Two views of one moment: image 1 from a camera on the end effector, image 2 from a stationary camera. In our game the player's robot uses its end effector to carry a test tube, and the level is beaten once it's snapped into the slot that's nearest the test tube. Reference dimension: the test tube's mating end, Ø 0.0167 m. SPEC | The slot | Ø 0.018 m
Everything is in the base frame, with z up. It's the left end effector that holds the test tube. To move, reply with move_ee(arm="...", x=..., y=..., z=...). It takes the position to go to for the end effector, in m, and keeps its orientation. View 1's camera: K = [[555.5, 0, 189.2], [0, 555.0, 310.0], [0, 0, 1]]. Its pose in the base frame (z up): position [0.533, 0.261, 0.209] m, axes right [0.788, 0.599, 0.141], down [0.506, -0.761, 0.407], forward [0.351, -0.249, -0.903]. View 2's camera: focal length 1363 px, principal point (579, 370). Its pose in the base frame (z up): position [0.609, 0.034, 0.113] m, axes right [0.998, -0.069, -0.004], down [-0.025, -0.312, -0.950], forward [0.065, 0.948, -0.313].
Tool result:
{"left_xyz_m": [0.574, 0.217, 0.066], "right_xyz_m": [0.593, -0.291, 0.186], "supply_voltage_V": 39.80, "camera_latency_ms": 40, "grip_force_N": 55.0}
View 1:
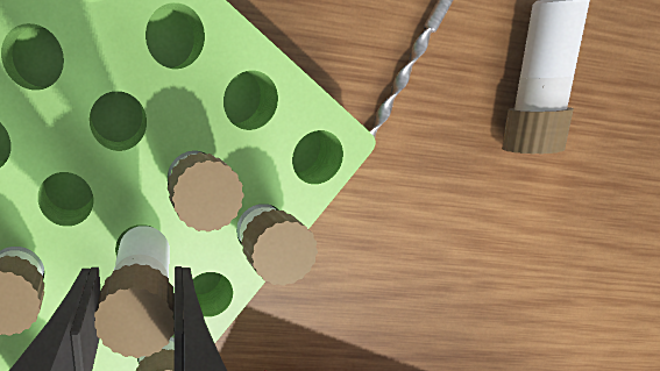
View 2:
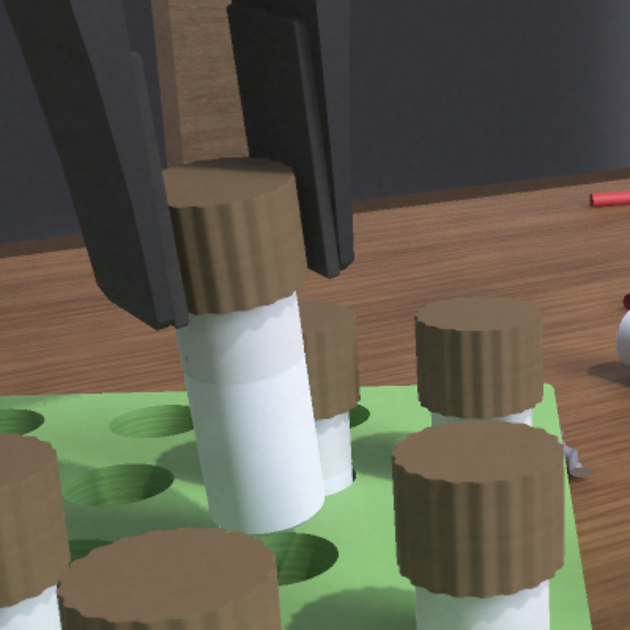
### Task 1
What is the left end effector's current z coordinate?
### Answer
0.066

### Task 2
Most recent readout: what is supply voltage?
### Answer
39.80 V
